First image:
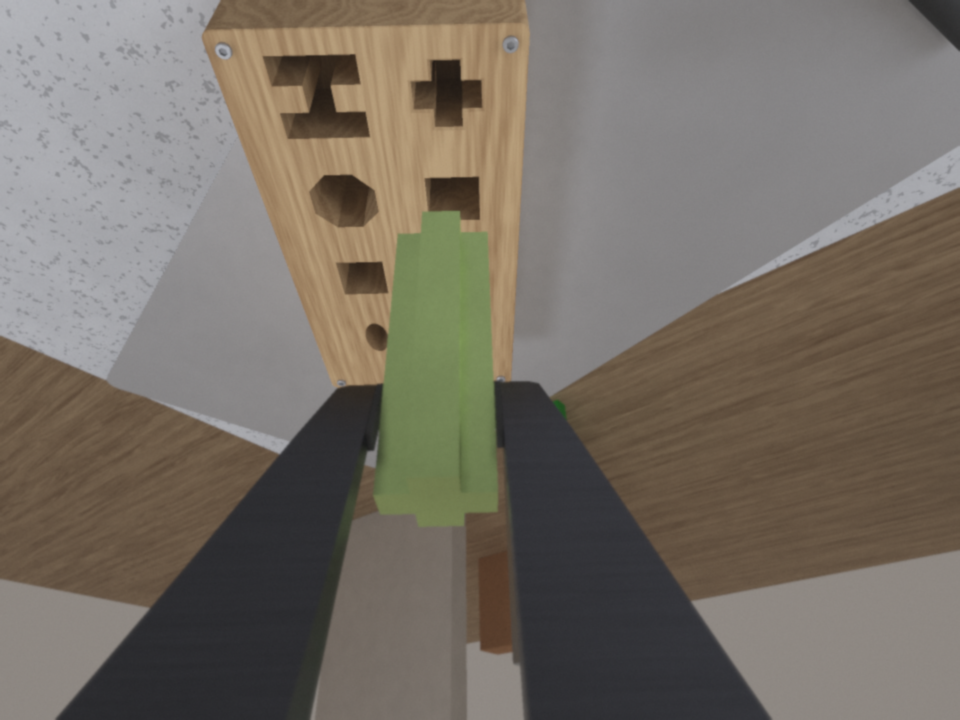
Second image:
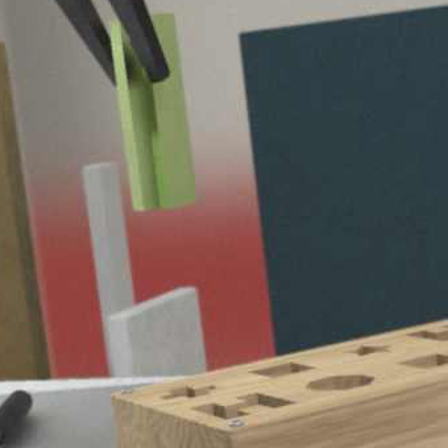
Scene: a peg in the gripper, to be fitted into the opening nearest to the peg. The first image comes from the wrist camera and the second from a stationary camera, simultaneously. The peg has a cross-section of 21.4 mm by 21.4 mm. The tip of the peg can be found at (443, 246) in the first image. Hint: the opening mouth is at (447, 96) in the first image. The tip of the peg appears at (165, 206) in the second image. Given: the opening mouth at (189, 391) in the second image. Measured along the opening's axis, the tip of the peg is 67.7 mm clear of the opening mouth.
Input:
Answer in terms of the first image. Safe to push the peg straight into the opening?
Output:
Yes. It's lined up and straight, so guide it straight in.
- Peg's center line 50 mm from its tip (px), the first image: (439, 423)
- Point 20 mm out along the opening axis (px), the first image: (446, 133)
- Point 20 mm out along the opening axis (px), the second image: (182, 337)
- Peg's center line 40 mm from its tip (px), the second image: (151, 93)
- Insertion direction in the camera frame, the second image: [0.12, 0.98, 0.15]
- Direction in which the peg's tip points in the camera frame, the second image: [0.12, 0.98, 0.16]
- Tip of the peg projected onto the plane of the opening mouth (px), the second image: (188, 391)
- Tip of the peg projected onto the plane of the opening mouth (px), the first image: (447, 96)
